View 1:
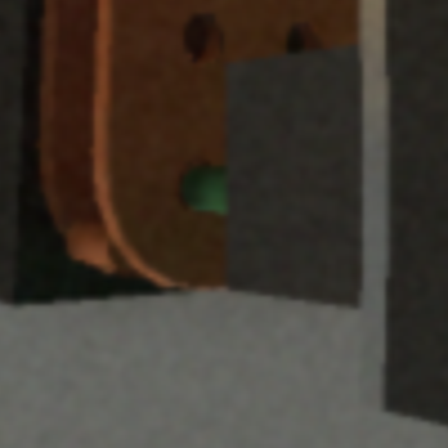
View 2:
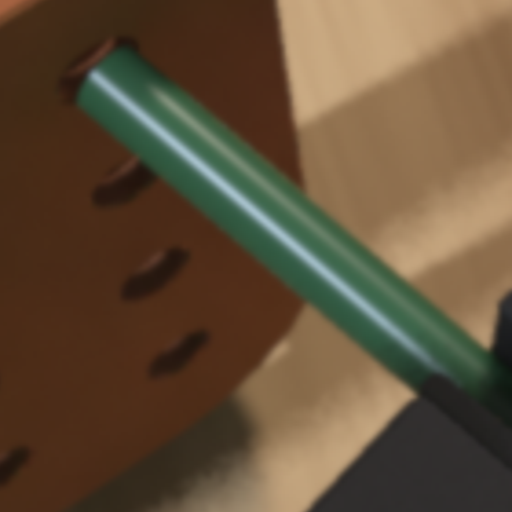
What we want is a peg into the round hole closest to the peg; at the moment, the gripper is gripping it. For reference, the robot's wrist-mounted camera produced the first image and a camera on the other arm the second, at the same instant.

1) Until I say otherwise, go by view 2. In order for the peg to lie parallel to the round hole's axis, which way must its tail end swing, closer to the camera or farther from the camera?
Closer
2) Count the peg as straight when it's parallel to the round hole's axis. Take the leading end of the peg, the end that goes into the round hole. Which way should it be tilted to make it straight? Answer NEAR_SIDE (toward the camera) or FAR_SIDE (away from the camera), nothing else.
FAR_SIDE
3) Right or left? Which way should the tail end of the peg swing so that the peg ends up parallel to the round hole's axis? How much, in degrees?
Left, 12°
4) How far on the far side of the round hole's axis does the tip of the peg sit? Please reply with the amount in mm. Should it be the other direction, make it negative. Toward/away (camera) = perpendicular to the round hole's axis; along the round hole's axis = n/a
0
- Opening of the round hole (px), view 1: (197, 186)
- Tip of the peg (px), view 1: (201, 188)
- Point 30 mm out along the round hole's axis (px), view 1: (387, 212)
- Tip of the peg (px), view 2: (105, 76)
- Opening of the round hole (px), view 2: (97, 70)
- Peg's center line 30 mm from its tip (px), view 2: (434, 357)
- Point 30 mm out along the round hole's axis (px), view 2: (346, 404)
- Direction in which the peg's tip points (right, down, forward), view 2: [-0.75, -0.63, 0.19]
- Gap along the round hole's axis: 1 mm
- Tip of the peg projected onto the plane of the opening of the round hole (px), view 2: (99, 68)
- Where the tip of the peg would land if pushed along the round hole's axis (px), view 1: (196, 187)
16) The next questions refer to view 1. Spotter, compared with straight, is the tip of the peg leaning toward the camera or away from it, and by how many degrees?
Away from the camera, 14°
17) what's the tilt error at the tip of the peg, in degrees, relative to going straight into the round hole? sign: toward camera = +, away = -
-14°
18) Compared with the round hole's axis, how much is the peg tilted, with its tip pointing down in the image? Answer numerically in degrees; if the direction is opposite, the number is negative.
+3
